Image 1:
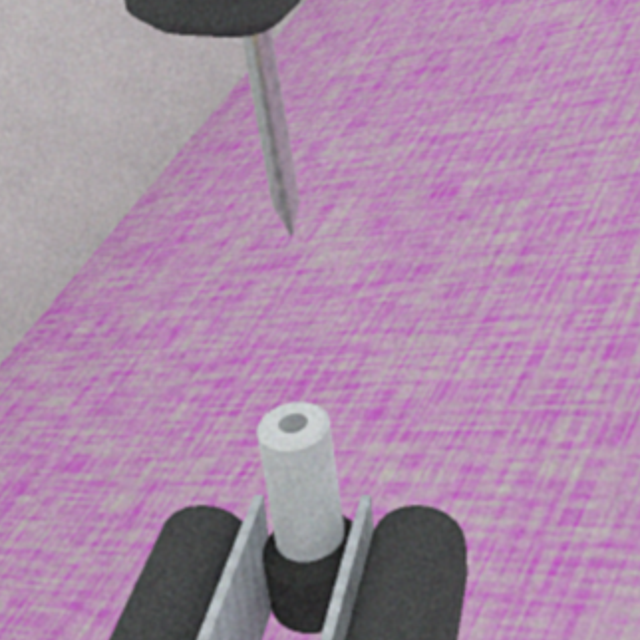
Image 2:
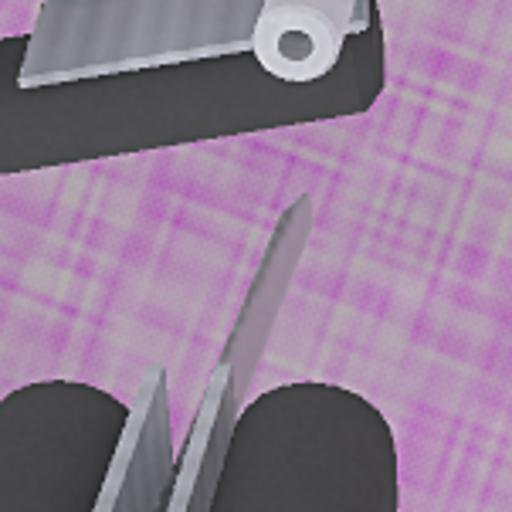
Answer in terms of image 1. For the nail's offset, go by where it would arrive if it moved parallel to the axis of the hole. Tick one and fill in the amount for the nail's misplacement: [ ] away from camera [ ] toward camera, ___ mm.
Away from camera, 3.4 mm

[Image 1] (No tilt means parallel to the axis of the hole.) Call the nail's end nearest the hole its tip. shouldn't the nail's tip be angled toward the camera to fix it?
yes

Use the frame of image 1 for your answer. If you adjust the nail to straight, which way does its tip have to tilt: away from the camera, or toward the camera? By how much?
Toward the camera, 3.3 degrees

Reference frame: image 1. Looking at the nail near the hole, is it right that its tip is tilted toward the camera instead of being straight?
No

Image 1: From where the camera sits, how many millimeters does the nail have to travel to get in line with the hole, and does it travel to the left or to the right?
2.2 mm, to the left

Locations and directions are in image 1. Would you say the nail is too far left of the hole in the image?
No

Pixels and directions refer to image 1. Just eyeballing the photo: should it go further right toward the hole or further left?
It should go further left.
